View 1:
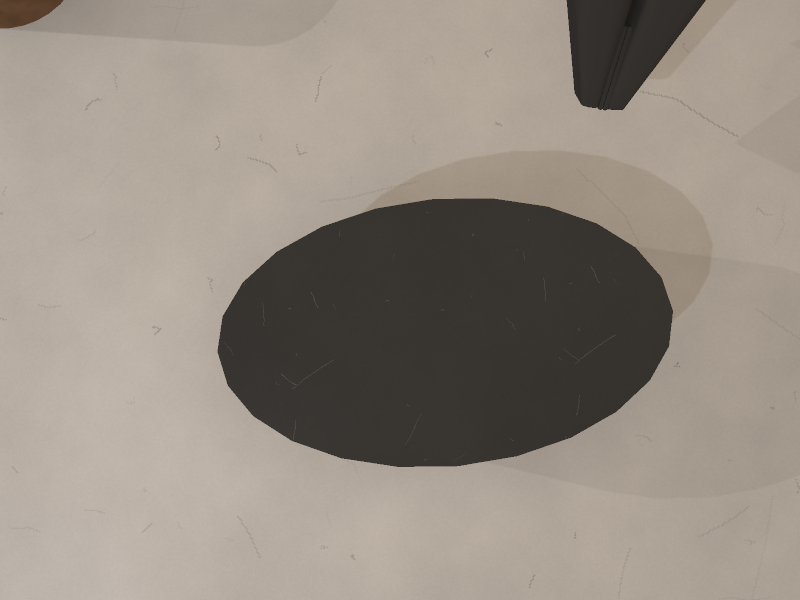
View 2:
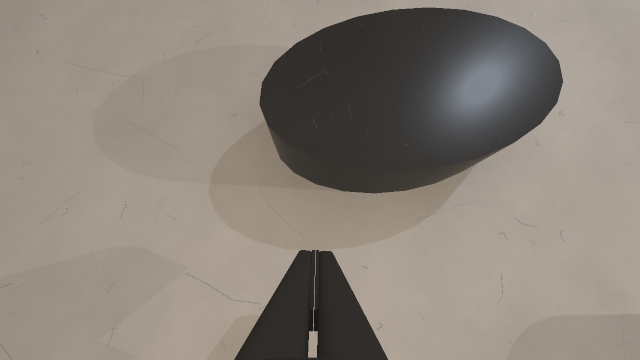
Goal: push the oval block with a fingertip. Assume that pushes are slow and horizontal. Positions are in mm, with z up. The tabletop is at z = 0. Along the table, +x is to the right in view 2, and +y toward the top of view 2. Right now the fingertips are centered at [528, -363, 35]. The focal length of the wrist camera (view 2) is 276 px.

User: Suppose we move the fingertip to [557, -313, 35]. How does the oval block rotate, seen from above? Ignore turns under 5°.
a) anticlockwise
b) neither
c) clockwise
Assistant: b
